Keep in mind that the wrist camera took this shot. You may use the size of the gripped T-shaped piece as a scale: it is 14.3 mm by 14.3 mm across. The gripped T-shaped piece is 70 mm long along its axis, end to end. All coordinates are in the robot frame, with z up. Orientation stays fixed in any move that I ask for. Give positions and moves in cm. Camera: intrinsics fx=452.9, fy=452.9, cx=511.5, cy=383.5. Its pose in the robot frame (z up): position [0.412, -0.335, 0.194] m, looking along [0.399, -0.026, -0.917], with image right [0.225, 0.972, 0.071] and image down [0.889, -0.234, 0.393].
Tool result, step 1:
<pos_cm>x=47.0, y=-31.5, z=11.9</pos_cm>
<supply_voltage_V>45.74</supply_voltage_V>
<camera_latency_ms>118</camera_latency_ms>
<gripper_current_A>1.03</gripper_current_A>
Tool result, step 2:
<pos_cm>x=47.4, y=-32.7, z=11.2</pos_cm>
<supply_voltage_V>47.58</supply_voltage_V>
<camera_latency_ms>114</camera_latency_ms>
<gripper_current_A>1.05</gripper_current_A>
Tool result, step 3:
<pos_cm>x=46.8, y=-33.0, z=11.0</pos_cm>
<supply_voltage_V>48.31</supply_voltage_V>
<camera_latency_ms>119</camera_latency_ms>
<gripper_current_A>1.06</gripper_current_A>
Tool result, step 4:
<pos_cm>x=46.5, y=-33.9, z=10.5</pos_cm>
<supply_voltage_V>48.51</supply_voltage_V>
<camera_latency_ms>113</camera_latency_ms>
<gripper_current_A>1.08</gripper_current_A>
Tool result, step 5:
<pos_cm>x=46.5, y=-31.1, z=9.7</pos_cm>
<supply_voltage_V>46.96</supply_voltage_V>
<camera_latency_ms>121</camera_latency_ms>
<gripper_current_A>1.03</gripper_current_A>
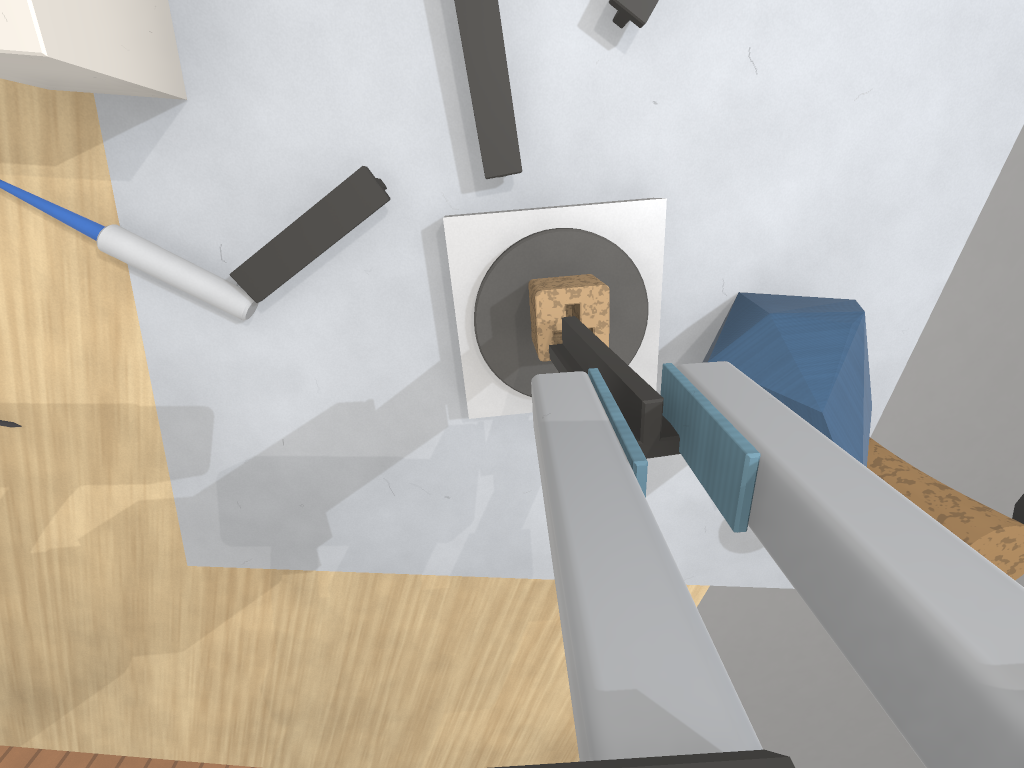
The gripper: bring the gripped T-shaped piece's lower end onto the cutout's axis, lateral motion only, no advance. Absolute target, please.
x=46.4, y=-30.8, z=9.7
